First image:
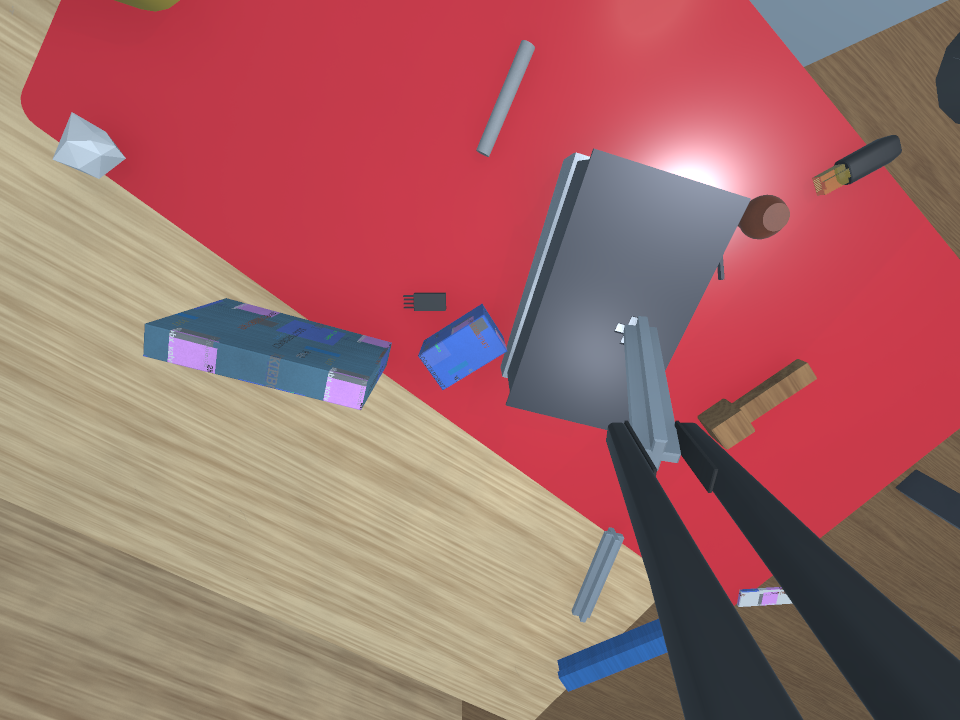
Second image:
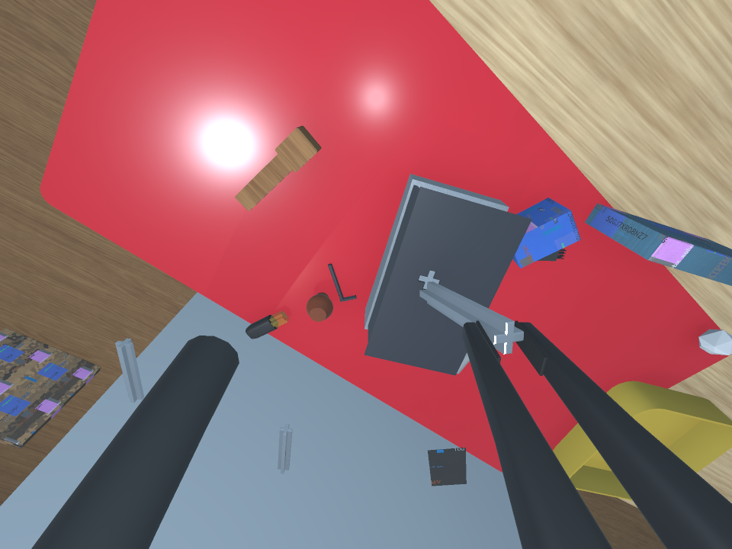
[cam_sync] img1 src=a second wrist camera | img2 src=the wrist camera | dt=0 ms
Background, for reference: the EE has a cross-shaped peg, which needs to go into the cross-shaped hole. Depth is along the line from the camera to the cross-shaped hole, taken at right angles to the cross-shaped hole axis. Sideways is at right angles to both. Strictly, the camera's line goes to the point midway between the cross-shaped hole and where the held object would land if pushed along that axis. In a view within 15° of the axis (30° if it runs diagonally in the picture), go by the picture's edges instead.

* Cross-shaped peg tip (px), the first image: (639, 329)
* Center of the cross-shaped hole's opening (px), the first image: (630, 331)
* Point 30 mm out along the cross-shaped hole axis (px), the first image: (650, 352)
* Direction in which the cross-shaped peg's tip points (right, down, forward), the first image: [0.23, -0.57, 0.79]
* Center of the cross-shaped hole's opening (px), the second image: (429, 280)
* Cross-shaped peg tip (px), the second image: (429, 292)
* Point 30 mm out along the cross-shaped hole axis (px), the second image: (437, 300)
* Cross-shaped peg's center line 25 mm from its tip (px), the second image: (446, 301)
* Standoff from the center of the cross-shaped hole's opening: 9.4 mm
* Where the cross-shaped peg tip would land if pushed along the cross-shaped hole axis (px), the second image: (427, 286)
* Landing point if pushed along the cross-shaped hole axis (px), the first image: (633, 323)
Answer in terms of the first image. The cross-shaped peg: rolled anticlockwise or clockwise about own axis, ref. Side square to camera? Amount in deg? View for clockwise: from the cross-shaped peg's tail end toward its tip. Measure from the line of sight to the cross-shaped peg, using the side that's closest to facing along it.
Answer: 16° clockwise
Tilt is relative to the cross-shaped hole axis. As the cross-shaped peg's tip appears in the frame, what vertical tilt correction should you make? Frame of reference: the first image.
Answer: Tip tilted down
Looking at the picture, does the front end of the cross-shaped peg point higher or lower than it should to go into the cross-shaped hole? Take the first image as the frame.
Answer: higher
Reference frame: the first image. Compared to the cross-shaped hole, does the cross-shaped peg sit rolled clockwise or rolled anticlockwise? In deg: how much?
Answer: 15° anticlockwise
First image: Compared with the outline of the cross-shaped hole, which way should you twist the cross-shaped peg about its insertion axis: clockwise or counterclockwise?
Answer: Twist it clockwise.
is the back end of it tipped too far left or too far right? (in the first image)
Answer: left
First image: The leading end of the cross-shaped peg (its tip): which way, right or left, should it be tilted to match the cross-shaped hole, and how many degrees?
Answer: Left, 13°
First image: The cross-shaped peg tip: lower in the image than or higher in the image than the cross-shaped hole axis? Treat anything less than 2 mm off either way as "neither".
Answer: Higher
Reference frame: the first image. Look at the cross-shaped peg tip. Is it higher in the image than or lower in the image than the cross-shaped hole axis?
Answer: Higher
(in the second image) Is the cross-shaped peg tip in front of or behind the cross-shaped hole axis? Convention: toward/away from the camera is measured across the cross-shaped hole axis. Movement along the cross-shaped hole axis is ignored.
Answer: Behind
